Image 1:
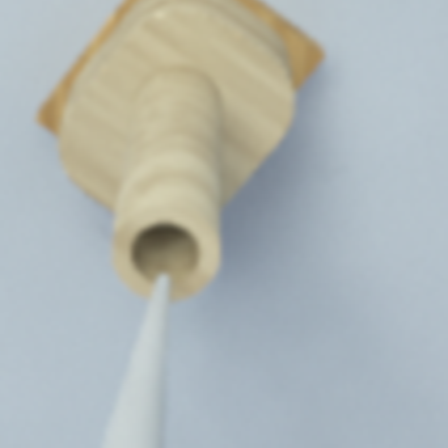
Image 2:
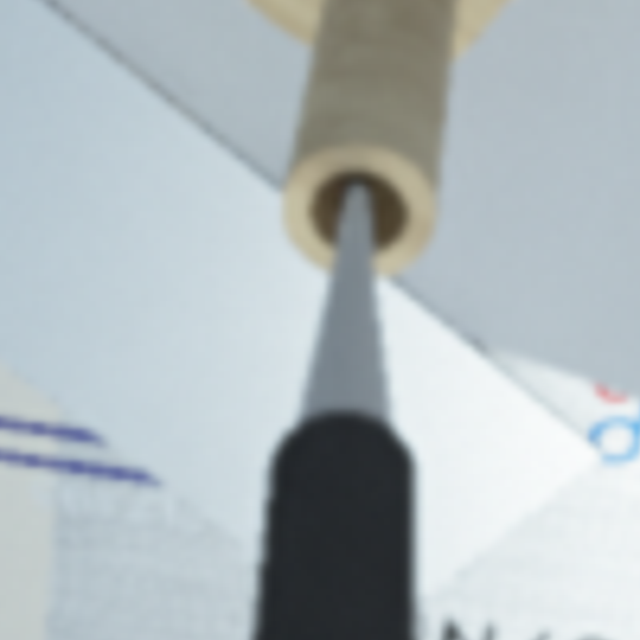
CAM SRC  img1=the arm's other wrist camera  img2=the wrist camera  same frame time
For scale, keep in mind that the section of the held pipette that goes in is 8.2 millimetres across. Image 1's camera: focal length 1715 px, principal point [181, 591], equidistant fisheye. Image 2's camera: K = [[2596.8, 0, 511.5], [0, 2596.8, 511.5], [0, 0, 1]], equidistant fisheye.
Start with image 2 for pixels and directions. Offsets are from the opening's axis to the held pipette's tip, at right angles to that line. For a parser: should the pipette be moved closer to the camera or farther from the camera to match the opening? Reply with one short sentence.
It should be moved farther from the camera.
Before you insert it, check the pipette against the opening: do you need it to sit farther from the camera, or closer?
Farther
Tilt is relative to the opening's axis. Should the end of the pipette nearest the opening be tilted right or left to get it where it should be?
right
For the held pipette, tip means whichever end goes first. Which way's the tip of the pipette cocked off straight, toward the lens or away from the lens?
Away
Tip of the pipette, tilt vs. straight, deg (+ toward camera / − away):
-5.1°
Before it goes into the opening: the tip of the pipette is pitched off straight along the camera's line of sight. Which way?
Away from the lens
